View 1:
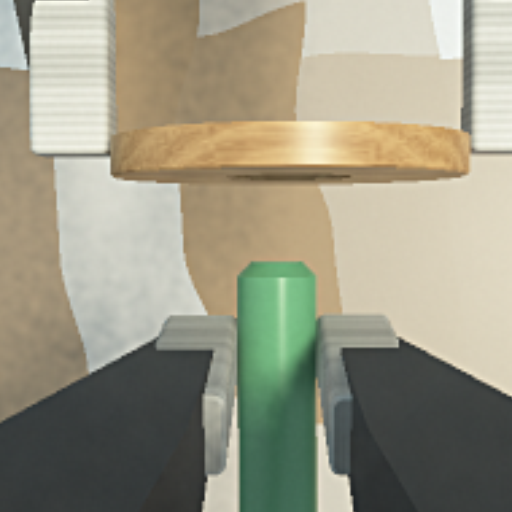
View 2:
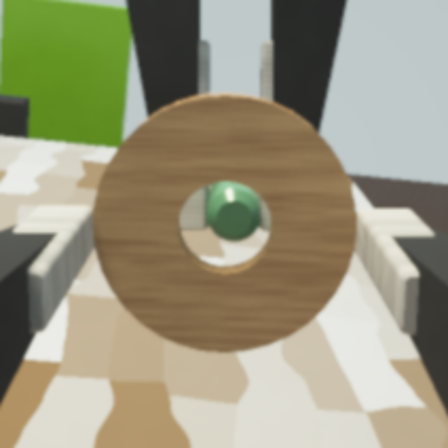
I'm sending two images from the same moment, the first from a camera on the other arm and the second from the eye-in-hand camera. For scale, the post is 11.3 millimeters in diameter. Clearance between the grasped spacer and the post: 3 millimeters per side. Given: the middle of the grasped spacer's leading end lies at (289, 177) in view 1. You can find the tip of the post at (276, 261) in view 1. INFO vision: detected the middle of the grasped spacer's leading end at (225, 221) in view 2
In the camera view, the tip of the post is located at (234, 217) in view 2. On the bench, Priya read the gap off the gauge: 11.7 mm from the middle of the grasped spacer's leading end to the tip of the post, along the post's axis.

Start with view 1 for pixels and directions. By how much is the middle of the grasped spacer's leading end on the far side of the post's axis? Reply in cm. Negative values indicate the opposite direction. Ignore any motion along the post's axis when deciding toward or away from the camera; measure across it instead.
-0.20

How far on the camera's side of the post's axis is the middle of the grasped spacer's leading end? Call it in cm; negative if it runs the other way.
0.20
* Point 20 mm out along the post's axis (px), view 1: (276, 118)
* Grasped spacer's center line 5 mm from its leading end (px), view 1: (289, 140)
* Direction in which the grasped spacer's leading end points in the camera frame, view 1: [0.01, 1.00, 0.06]
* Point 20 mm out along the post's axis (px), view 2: (235, 243)
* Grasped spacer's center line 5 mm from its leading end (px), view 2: (225, 227)
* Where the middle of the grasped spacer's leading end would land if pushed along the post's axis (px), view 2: (225, 208)
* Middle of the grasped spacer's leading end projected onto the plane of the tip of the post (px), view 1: (289, 262)
